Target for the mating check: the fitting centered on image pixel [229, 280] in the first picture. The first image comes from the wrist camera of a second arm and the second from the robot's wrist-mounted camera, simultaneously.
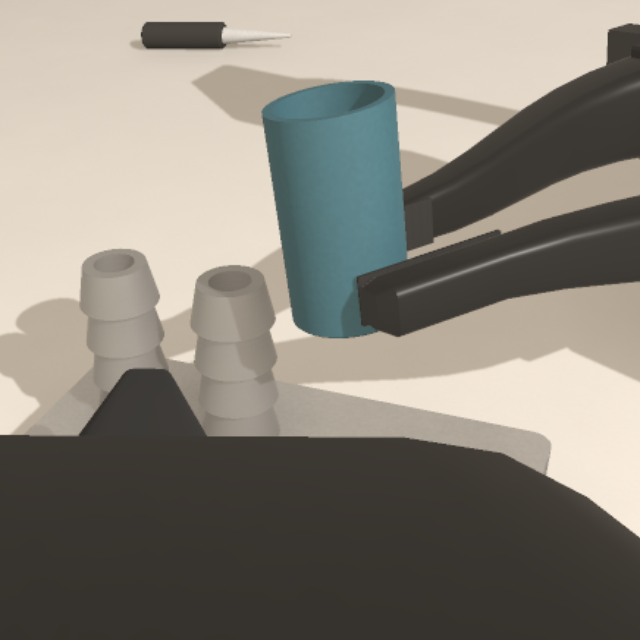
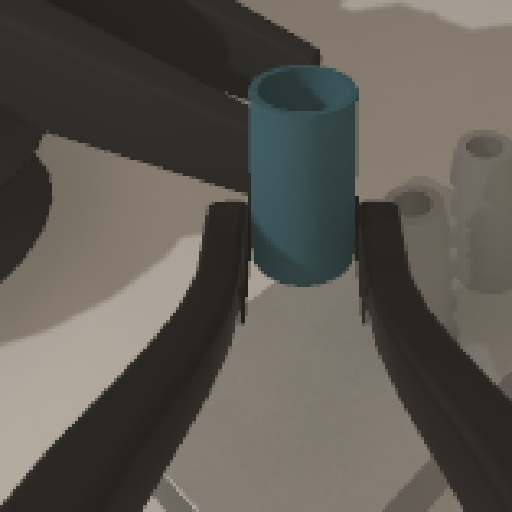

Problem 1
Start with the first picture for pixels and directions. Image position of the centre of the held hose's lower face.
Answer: (351,311)
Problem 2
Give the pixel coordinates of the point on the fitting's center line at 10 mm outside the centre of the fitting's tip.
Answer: (225,221)
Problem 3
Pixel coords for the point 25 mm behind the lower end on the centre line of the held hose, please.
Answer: (331,136)
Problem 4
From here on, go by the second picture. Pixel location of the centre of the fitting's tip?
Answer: (412,204)
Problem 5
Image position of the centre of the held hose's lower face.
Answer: (303,253)
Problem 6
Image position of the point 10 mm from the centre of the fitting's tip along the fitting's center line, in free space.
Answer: (409,156)
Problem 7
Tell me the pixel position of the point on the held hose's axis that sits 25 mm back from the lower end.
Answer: (303,115)
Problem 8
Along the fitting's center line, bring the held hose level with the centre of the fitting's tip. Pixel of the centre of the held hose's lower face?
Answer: (304,258)
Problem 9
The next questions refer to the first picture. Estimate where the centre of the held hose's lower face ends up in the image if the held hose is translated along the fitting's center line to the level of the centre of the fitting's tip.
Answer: (350,317)
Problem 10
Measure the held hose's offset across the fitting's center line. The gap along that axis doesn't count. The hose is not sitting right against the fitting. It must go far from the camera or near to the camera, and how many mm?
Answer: Far from the camera, by 13 mm.
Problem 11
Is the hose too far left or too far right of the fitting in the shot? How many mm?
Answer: Right, 18 mm
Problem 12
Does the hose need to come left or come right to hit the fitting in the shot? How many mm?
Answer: Left, 18 mm
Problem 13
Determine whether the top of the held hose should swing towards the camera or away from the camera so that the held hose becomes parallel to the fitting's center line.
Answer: Towards
